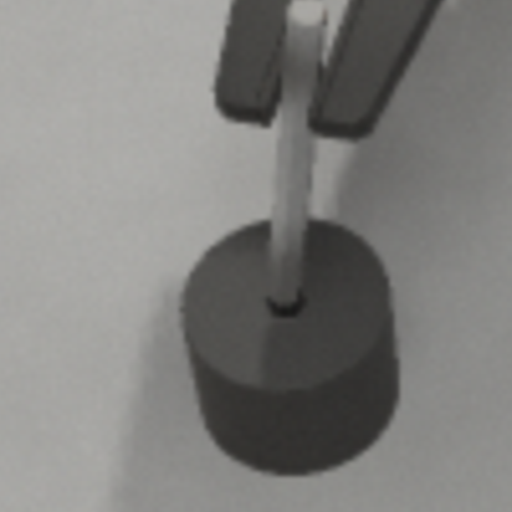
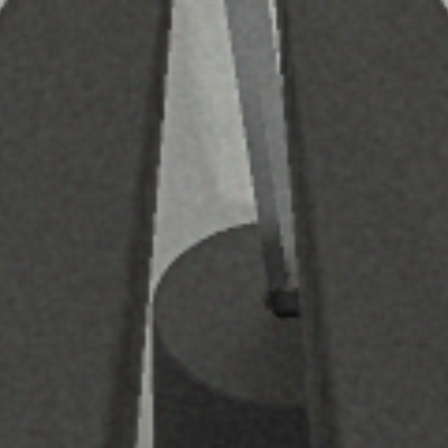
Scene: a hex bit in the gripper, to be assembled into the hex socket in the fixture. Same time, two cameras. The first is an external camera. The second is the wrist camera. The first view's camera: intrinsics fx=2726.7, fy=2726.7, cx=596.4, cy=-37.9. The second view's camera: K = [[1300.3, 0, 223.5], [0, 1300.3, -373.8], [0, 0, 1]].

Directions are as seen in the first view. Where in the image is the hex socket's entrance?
(285, 302)

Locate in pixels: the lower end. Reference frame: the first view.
(283, 292)

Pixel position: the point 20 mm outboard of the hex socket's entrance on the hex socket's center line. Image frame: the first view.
(272, 219)

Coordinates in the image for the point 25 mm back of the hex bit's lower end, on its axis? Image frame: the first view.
(292, 192)

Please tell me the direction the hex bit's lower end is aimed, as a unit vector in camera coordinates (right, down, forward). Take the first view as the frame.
[-0.13, 0.63, 0.77]

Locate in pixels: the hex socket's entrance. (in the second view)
(288, 300)

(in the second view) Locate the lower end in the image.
(288, 278)

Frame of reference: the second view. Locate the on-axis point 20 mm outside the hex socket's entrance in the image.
(289, 129)

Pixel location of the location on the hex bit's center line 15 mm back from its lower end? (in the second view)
(269, 150)

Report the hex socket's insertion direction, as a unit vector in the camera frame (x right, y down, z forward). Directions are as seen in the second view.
[0.00, 0.99, 0.16]

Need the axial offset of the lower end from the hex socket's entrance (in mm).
2.6

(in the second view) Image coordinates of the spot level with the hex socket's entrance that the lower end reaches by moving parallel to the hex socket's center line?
(288, 300)

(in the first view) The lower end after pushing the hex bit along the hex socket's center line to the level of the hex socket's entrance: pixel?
(285, 302)

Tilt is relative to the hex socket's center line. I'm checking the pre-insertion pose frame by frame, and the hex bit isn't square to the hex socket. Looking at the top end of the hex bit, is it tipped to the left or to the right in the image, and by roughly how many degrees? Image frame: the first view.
To the right, about 7°

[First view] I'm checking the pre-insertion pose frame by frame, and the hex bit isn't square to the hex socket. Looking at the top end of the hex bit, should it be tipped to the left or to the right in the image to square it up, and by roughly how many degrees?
To the left, about 7°

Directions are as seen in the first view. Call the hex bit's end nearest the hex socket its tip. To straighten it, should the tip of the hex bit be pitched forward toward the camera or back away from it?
The tip should be pitched forward toward the camera.

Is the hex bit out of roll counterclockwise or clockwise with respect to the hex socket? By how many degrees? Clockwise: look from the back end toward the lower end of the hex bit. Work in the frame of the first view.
20° counterclockwise
